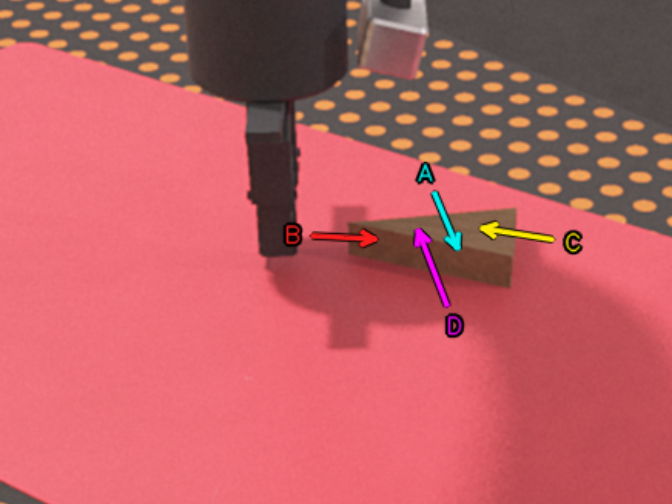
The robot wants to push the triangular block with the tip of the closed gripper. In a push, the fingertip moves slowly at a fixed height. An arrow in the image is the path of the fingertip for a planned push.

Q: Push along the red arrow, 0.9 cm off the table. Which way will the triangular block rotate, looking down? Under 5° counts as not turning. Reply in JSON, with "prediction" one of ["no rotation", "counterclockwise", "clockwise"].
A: {"prediction": "no rotation"}
